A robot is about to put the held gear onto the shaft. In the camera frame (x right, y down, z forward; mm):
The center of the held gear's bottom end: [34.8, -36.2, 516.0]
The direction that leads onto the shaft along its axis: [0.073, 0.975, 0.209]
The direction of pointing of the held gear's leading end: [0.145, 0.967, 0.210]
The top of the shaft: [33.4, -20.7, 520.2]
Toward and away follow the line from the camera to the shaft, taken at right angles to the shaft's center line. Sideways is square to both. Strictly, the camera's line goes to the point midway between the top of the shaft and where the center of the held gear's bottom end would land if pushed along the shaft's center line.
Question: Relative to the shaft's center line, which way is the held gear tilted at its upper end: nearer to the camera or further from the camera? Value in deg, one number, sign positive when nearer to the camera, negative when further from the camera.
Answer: 0
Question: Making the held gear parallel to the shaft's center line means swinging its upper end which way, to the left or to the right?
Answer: right
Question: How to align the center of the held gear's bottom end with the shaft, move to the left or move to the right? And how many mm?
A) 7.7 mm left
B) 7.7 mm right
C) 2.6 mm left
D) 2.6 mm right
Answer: C
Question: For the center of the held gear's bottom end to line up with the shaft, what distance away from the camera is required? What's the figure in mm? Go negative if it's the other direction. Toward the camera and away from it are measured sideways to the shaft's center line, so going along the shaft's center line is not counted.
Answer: 0.7
